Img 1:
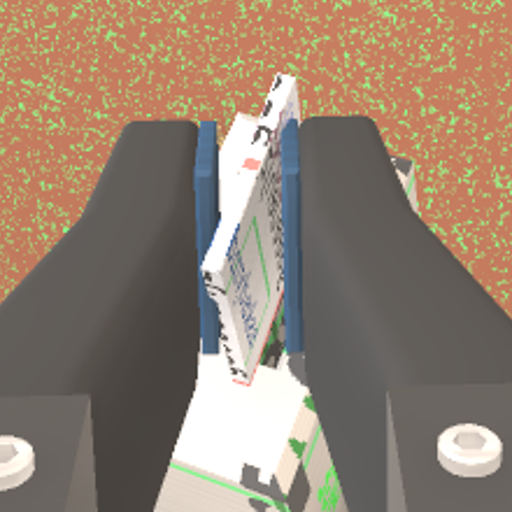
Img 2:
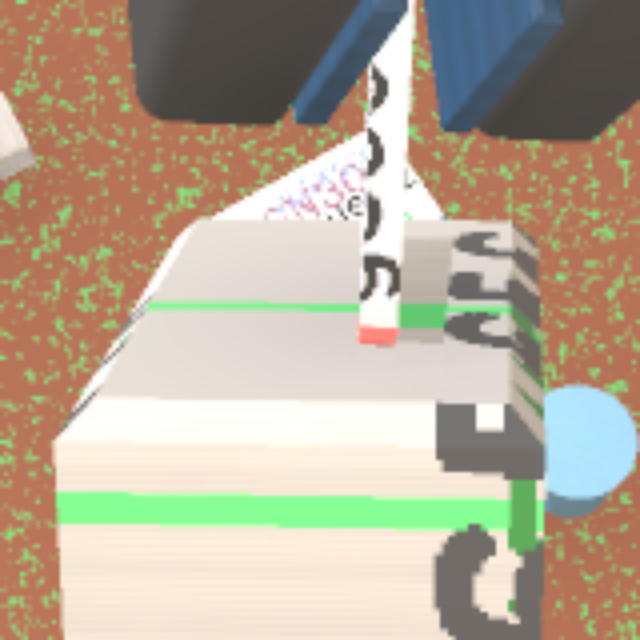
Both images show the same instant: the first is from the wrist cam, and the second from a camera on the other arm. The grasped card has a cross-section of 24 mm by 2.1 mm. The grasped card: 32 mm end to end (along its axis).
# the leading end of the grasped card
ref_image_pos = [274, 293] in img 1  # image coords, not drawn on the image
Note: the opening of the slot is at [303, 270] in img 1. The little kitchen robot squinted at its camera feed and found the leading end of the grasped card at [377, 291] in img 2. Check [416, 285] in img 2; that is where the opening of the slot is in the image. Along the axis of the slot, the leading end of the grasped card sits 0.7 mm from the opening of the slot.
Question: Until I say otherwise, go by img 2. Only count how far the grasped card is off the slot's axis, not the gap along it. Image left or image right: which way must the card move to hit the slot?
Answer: Image right
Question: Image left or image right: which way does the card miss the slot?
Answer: Image left
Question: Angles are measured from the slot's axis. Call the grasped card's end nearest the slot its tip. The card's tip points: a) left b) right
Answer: a
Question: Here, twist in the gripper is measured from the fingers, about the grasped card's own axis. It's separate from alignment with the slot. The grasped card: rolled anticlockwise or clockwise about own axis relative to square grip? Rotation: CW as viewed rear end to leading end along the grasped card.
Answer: clockwise
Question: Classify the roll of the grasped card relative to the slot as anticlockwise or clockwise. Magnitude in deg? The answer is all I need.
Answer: anticlockwise, 3.3°
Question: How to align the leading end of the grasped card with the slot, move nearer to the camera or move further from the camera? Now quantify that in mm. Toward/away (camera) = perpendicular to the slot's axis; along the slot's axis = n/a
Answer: further, 4 mm
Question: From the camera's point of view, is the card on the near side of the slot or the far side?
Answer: The near side.
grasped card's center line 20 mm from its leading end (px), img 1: [260, 219]
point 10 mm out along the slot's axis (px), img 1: [294, 234]
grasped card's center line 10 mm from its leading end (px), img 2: [385, 126]
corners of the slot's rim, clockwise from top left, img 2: [393, 237], [454, 237], [443, 343], [371, 342]
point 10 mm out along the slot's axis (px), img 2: [416, 125]
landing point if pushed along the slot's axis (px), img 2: [377, 302]
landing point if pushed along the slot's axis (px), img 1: [275, 295]
